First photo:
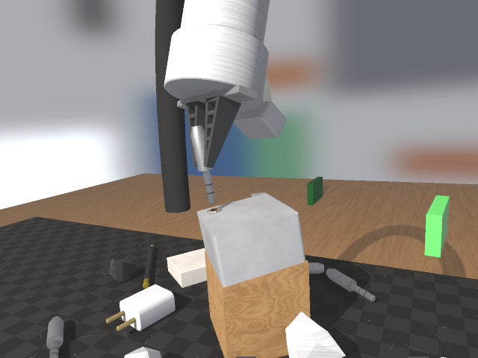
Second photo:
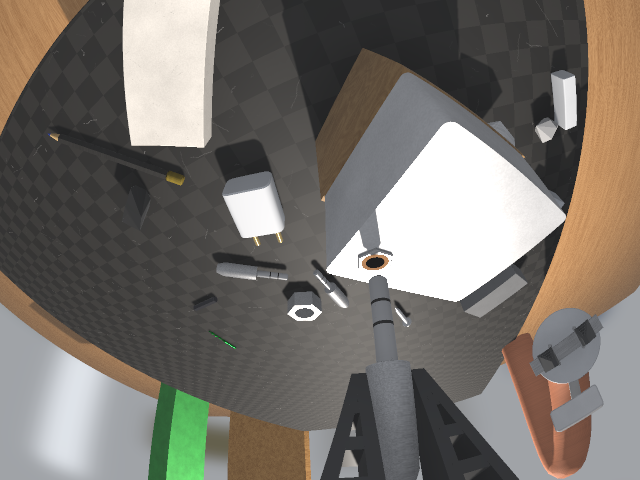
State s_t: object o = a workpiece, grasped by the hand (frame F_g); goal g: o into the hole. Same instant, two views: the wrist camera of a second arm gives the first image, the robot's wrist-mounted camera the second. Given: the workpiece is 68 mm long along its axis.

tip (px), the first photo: (212, 202)
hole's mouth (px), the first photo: (214, 209)
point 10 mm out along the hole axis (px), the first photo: (211, 198)
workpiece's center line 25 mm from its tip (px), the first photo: (206, 175)
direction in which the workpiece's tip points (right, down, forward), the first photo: [0.18, 0.96, 0.21]
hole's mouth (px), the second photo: (375, 262)
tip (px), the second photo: (377, 278)
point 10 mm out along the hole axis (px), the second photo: (378, 287)
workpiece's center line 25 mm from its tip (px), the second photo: (386, 350)
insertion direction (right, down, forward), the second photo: [0.00, -0.77, 0.64]
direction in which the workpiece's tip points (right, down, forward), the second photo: [0.00, -0.77, 0.64]
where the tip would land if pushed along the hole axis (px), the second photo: (375, 262)
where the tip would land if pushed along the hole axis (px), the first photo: (214, 209)
